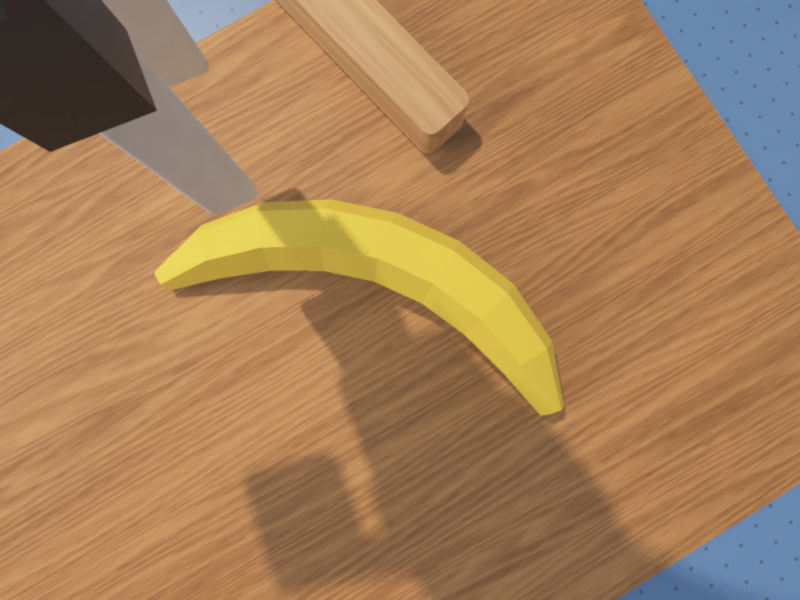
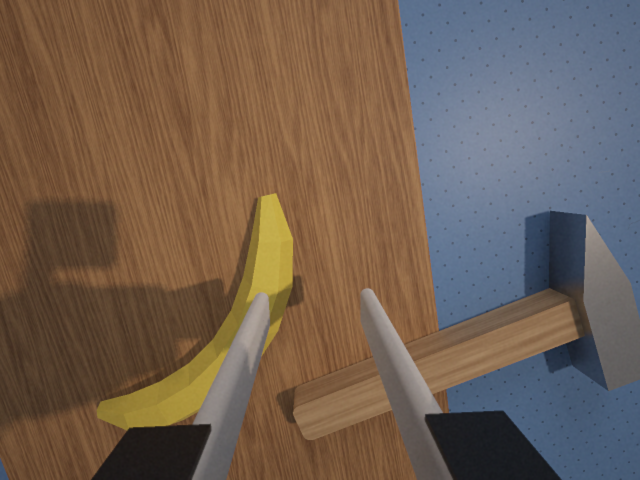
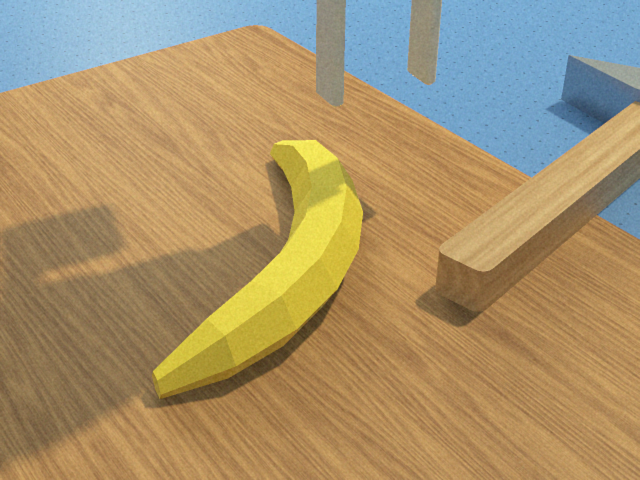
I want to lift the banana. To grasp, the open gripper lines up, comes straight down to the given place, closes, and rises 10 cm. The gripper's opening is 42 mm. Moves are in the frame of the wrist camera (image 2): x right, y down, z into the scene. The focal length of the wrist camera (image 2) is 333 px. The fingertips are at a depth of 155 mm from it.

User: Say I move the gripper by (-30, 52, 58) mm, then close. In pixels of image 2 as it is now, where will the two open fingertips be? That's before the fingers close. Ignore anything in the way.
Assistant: (235, 372) and (301, 369)

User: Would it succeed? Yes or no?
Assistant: No
